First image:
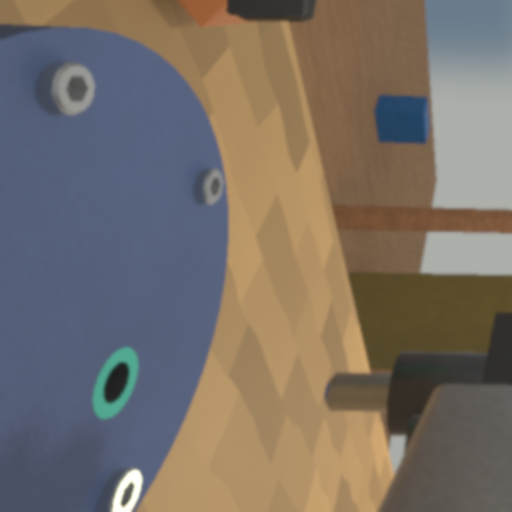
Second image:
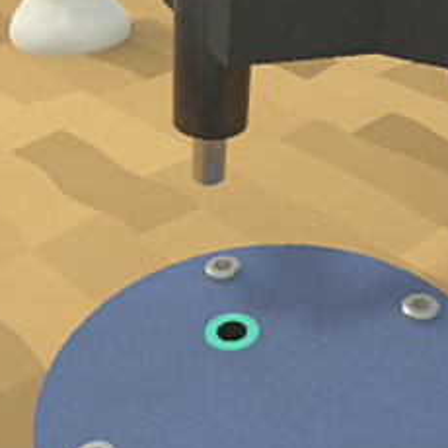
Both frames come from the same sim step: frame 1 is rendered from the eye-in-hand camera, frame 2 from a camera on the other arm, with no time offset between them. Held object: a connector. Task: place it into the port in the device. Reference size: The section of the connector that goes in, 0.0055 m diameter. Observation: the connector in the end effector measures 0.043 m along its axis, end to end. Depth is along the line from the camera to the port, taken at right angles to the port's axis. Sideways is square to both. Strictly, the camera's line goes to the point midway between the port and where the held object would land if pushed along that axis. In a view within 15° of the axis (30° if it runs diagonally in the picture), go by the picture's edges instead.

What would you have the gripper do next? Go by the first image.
Swing the connector's back end 5 degrees away from the camera, pivoting on its leading end. Move the connector 1.1 mm up in the image and 3.0 mm towards the camera. Then guide it straight in.
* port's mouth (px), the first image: (116, 382)
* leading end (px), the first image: (329, 391)
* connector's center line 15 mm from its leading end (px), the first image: (423, 393)
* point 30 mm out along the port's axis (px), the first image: (318, 383)
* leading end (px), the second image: (208, 179)
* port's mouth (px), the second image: (231, 331)
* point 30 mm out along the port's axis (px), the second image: (222, 191)
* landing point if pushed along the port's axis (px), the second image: (219, 324)
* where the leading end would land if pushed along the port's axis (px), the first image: (125, 390)
